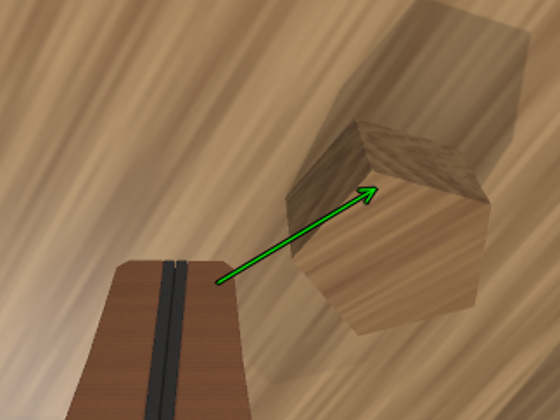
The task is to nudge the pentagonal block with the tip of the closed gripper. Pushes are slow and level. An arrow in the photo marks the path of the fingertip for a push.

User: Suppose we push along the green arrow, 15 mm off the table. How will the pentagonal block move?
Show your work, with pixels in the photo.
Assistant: The push goes from (217, 282) to (374, 189).
In the photo, it goes mostly right.
The center of mass is at (386, 225). Projected to the push's height, it's at (390, 237).
The push's line passes above the center of mass.
Pushing right, above the center of mass, turns it clockwise.
Answer: It slides, and turns clockwise by about 45° (seen from above).
